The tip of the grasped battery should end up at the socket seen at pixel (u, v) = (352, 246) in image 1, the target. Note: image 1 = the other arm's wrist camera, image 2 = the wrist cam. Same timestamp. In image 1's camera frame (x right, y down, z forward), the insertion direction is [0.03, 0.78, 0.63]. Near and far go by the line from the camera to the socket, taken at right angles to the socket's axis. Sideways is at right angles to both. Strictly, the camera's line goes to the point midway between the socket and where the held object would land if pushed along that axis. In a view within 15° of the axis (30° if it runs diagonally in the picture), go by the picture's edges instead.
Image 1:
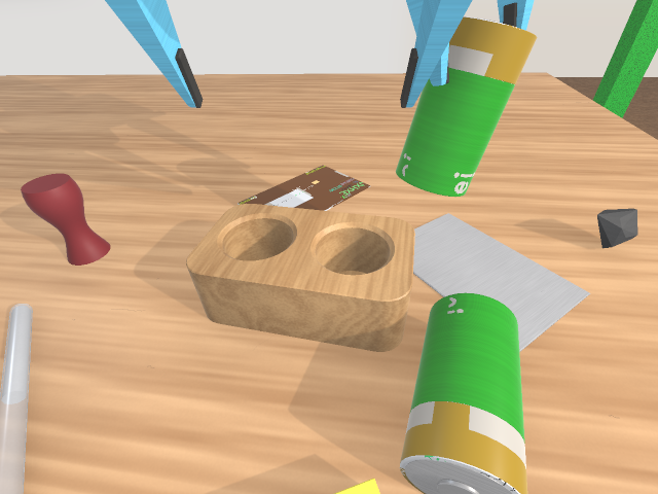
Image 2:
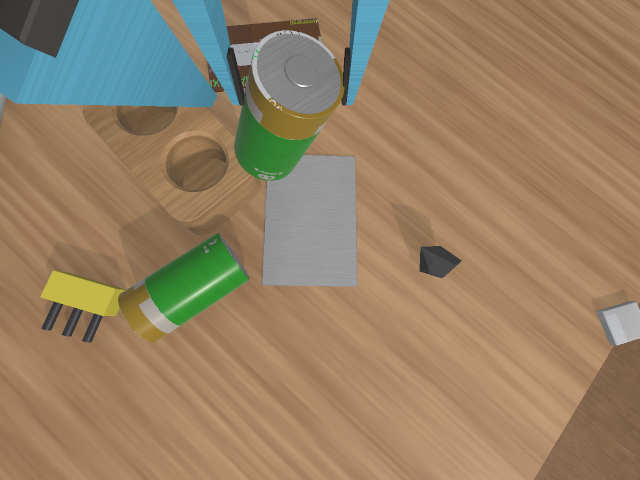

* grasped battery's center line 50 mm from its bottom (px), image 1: [477, 60]
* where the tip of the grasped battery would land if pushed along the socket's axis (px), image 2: [270, 166]
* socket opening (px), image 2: [195, 160]
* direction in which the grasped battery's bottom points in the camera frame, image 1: [-0.21, 0.84, 0.51]
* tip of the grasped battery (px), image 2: [267, 150]
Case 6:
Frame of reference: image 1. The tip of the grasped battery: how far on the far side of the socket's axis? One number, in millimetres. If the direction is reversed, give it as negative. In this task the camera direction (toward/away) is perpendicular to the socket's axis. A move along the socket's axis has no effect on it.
28.3
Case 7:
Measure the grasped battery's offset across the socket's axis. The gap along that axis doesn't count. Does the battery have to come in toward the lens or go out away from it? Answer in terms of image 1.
in
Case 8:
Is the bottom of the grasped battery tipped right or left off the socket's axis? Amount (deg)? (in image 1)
left, 12.4 deg
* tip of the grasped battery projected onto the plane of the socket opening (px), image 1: [423, 217]
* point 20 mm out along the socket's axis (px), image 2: [182, 142]
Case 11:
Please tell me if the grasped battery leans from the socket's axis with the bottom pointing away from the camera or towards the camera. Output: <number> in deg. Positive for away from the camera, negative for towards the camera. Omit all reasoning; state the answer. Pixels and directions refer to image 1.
-10.5
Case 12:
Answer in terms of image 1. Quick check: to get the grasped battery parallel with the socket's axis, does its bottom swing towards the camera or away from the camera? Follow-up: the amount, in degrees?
away, 10.5 deg
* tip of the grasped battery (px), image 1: [429, 181]
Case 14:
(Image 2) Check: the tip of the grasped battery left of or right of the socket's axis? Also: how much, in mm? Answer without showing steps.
right, 37.3 mm
